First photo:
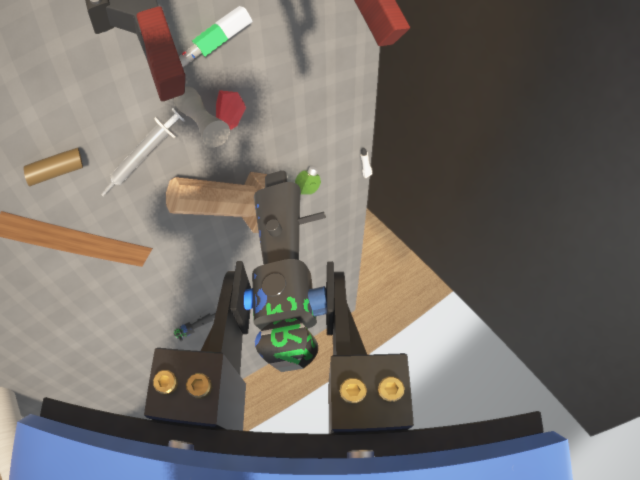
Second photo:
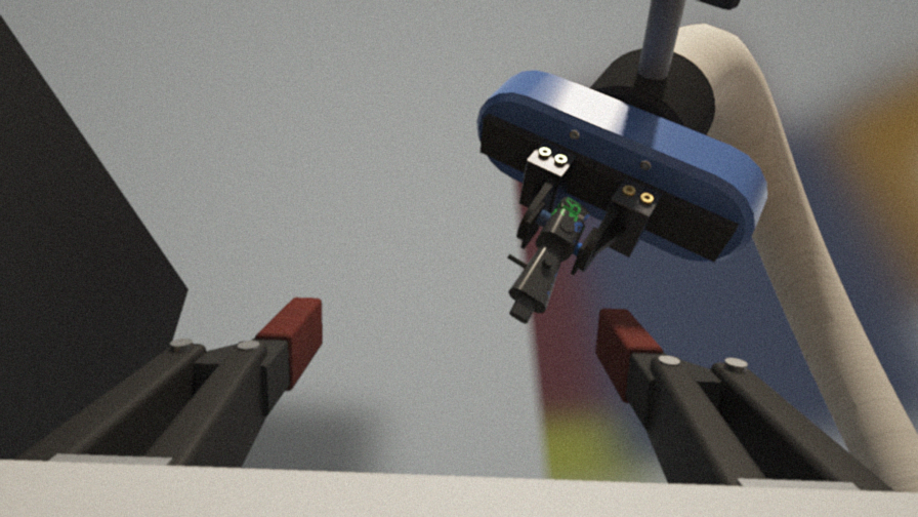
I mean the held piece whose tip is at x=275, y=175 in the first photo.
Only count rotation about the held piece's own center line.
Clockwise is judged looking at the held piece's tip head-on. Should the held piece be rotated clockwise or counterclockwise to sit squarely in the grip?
Counterclockwise
